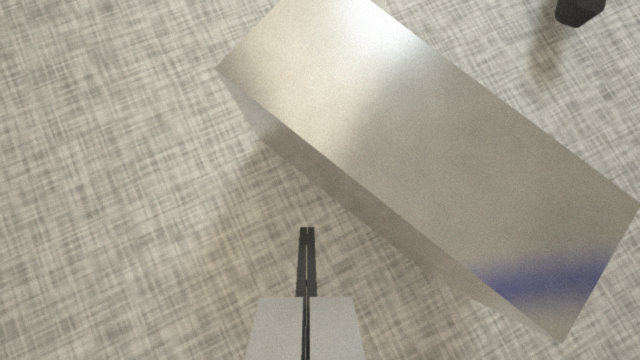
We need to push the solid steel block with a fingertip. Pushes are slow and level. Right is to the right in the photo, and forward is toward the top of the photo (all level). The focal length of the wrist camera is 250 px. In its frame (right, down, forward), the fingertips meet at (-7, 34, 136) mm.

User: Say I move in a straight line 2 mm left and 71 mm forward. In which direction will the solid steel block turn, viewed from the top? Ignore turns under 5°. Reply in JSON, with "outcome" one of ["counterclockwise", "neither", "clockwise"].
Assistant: {"outcome": "clockwise"}
